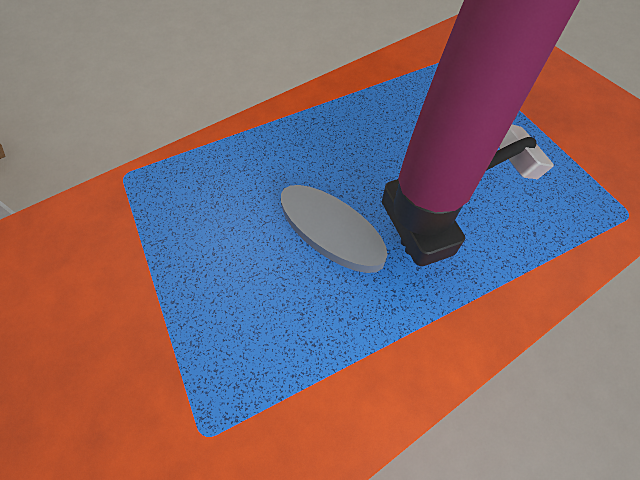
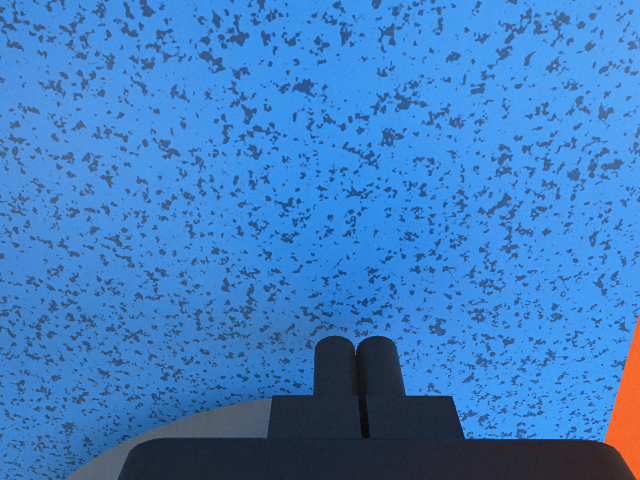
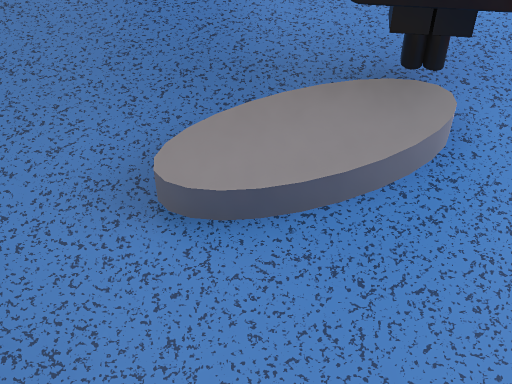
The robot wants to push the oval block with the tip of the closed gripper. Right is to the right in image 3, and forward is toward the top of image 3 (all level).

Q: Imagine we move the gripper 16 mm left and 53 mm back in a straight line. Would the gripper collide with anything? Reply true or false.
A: true
